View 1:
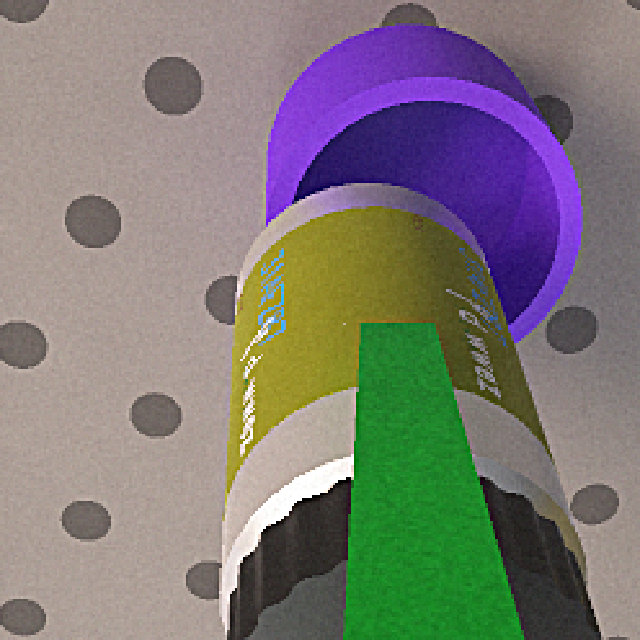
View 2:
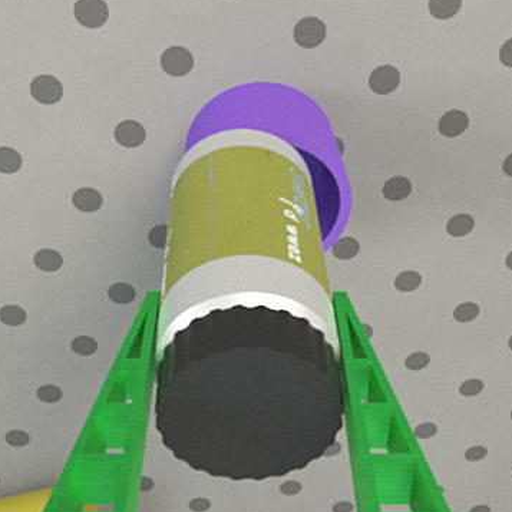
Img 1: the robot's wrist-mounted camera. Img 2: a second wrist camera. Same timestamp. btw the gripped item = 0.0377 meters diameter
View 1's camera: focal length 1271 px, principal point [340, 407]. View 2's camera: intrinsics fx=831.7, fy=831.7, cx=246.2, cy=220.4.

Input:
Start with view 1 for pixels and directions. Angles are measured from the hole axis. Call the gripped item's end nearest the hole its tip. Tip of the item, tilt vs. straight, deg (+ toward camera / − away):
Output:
2°
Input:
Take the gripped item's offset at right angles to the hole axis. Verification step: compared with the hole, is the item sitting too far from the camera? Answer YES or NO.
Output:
YES
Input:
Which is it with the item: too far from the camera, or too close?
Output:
Too far from the camera, 6 mm.
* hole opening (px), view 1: [424, 235]
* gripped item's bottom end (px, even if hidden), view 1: [363, 297]
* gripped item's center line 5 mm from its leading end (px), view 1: [365, 313]
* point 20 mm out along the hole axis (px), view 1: [439, 290]
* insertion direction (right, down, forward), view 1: [-0.04, -0.49, 0.87]
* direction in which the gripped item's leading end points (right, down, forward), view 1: [-0.05, -0.52, 0.85]
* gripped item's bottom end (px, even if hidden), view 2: [241, 187]
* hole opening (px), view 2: [269, 207]
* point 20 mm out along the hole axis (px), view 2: [275, 248]
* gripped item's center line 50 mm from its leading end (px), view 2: [245, 305]
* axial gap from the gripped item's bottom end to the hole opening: 4 mm
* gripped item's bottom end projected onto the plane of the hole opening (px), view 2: [240, 180]
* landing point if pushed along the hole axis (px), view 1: [361, 286]
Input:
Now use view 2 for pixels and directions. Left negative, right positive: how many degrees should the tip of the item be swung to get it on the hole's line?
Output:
-2°
